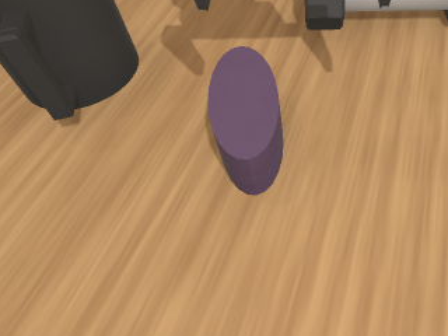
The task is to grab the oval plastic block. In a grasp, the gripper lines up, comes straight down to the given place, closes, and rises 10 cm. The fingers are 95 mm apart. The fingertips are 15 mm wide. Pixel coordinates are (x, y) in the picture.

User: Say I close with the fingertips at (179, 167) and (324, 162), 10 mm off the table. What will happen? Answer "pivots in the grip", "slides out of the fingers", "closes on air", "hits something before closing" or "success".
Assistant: success
